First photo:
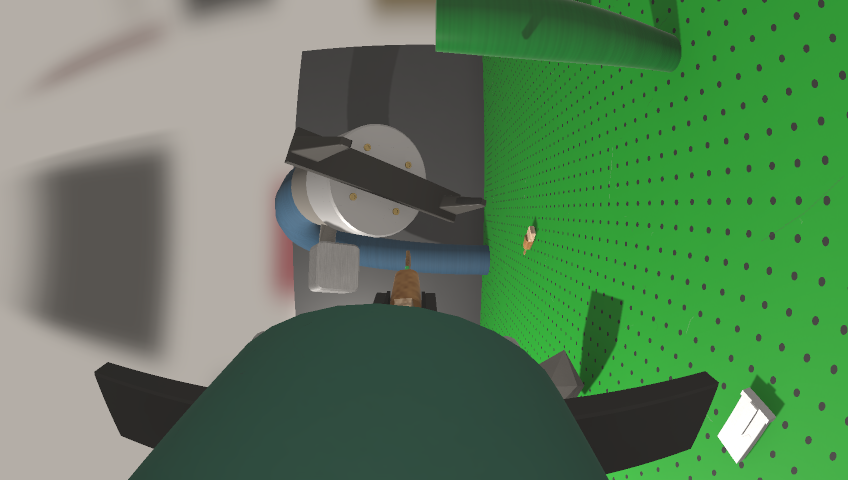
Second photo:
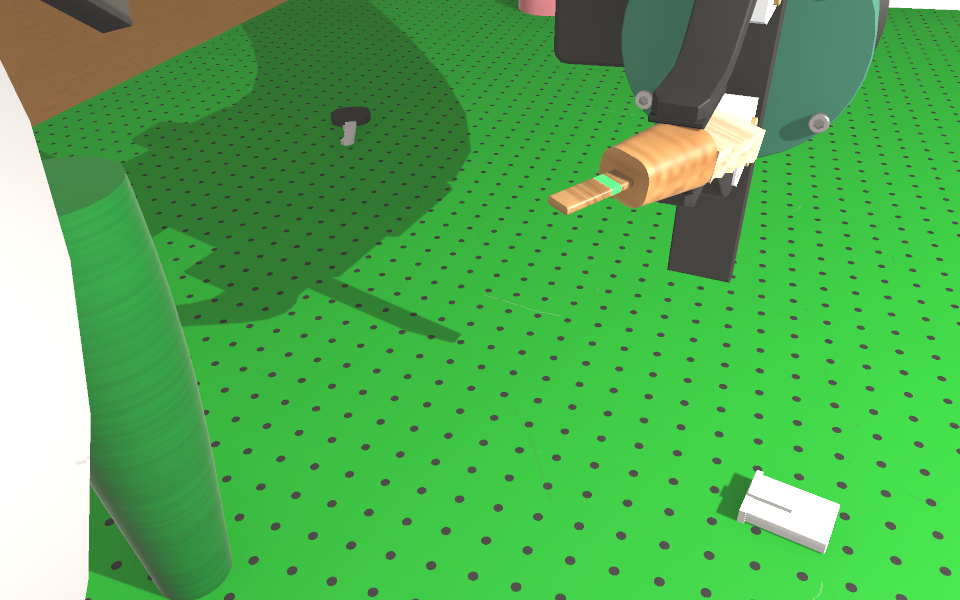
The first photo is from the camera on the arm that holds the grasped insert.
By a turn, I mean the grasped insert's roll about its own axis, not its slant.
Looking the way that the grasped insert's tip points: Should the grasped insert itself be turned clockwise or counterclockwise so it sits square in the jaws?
clockwise
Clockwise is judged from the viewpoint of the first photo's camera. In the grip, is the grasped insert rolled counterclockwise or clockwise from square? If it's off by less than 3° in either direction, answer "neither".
counterclockwise
